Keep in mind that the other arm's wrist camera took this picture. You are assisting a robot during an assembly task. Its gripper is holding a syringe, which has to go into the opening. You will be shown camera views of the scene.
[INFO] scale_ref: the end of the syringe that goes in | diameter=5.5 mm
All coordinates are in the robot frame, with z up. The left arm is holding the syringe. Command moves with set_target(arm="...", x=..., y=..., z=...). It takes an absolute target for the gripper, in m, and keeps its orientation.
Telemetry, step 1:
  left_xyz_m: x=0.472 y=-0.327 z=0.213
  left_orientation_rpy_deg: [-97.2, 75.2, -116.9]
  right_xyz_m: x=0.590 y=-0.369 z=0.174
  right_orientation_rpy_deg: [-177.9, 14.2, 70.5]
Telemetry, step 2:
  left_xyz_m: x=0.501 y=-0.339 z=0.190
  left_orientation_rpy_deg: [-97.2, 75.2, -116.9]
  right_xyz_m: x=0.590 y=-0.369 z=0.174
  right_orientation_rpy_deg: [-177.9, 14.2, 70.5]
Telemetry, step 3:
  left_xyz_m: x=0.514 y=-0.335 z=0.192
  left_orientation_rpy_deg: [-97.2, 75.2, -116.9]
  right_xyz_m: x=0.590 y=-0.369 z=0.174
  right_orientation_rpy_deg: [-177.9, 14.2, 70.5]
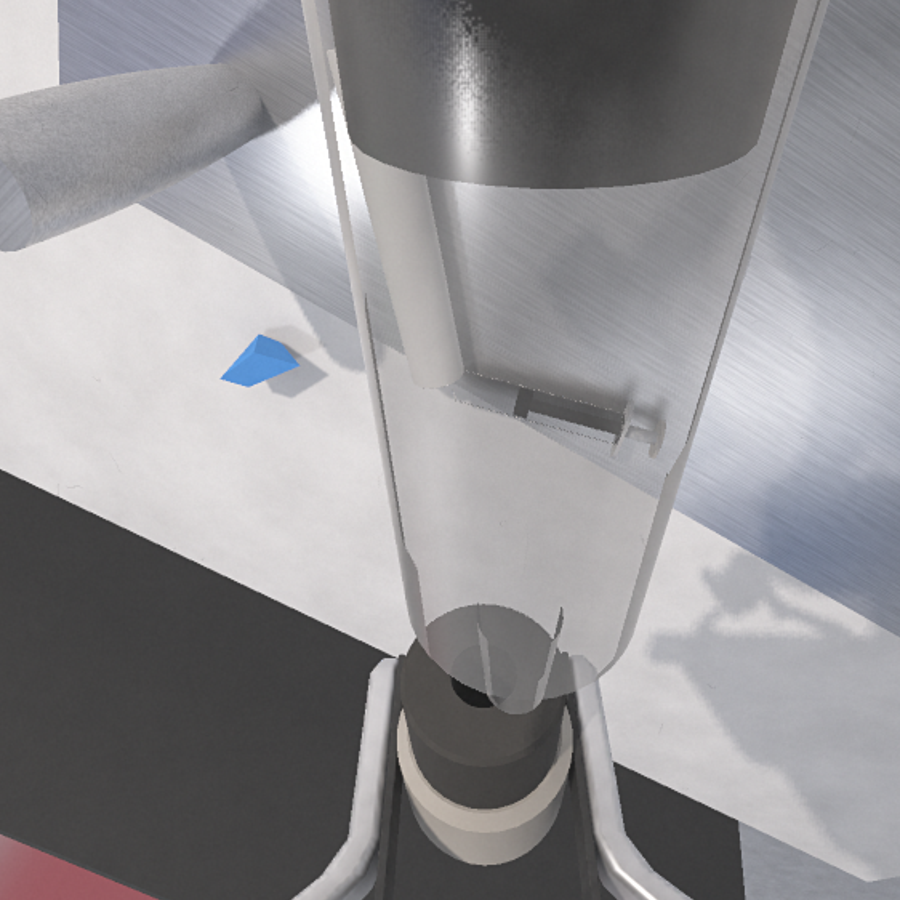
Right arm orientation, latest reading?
[-177.9, 14.2, 70.5]
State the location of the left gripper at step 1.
x=0.472 y=-0.327 z=0.213
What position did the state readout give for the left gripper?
x=0.514 y=-0.335 z=0.192
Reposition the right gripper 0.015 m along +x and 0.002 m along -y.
set_target(arm="right", x=0.605, y=-0.371, z=0.174)
